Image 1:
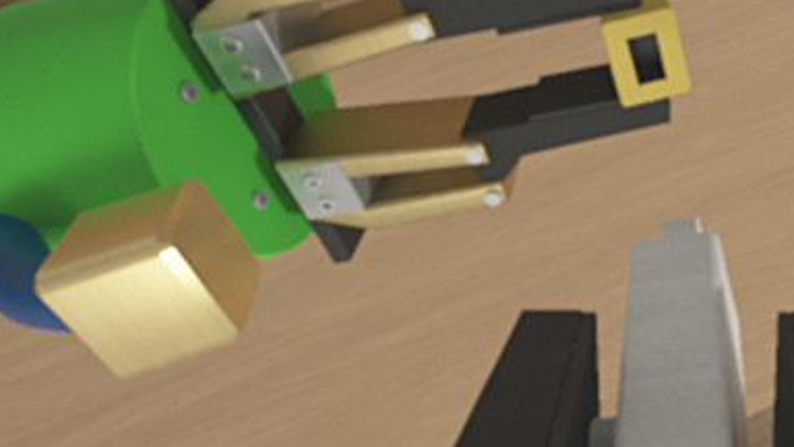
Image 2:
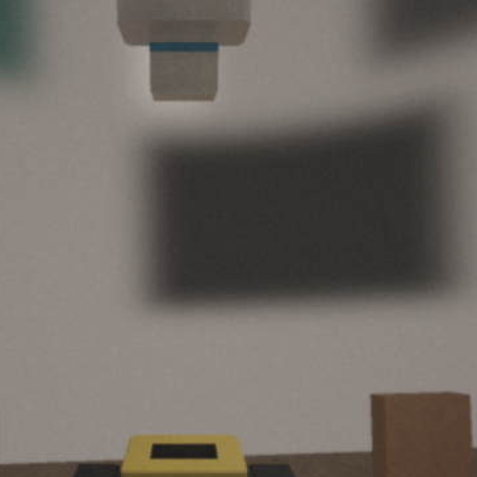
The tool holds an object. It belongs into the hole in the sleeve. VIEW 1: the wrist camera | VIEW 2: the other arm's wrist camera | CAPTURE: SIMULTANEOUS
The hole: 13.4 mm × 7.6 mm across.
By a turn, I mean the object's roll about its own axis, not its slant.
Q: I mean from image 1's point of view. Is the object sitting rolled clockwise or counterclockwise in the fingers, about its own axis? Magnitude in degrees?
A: Counterclockwise, 11 degrees
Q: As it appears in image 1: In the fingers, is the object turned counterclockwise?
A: Yes
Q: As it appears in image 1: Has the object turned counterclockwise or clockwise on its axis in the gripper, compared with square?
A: Counterclockwise
